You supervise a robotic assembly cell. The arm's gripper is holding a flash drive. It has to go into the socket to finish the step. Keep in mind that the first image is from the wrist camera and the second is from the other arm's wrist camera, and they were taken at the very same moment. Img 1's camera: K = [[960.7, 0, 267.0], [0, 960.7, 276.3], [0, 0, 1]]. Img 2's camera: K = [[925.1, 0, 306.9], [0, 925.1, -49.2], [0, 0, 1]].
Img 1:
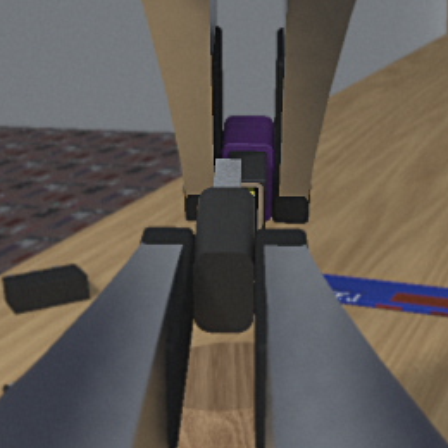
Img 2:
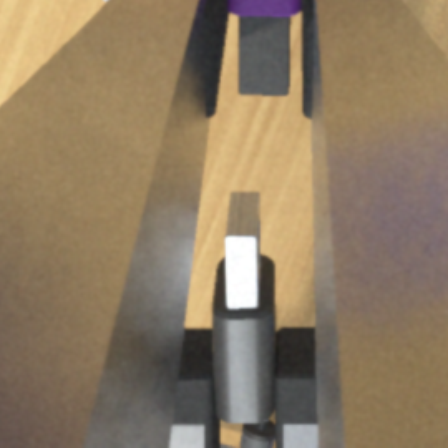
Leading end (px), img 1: (228, 188)
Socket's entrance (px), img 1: (245, 214)
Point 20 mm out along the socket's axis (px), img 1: (243, 268)
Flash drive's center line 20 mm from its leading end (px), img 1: (225, 252)
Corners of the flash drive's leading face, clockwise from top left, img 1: (215, 158), (241, 158), (241, 218), (215, 218)
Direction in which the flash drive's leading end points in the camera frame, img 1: [-0.01, -0.58, 0.82]
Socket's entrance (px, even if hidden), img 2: (265, 77)
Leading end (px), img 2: (243, 212)
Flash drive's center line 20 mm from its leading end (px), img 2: (245, 326)
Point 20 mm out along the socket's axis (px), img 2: (264, 192)
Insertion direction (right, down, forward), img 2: [0.02, -0.97, -0.25]
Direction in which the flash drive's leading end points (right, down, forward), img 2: [0.00, -0.96, -0.29]
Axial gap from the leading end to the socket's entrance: 16 mm
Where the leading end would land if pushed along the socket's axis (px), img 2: (243, 113)
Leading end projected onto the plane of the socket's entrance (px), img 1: (231, 150)
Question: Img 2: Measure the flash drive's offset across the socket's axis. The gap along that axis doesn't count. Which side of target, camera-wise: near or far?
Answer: Near.
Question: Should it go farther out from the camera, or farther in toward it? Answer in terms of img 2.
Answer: Farther out from the camera, 14 mm.
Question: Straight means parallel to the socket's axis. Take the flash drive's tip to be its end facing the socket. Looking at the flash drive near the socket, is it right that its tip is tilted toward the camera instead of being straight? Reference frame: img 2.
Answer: Yes
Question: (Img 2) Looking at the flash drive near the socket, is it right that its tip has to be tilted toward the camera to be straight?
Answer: No
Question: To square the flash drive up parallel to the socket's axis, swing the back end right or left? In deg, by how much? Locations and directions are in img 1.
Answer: Left, 1.0°
